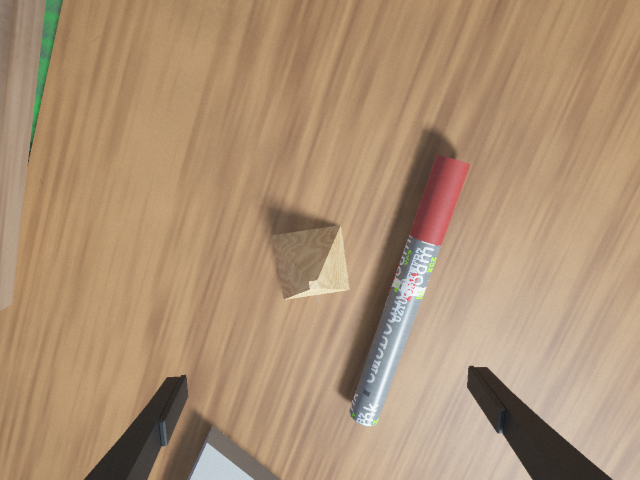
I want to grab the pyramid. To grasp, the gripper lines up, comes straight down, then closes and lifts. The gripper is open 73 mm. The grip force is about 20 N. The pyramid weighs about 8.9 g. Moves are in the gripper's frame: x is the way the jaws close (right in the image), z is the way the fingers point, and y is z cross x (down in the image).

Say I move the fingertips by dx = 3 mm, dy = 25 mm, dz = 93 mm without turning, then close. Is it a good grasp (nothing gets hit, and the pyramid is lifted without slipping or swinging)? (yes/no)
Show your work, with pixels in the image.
Open fingertips: (246, 326) and (399, 321)
Their height above the table: 20 mm
Way in: clear.
Between the pads: nothing. They close 12 mm to the side of it.
Answer: no

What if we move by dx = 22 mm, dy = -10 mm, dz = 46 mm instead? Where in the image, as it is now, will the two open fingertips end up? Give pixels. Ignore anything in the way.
(280, 286) and (484, 281)
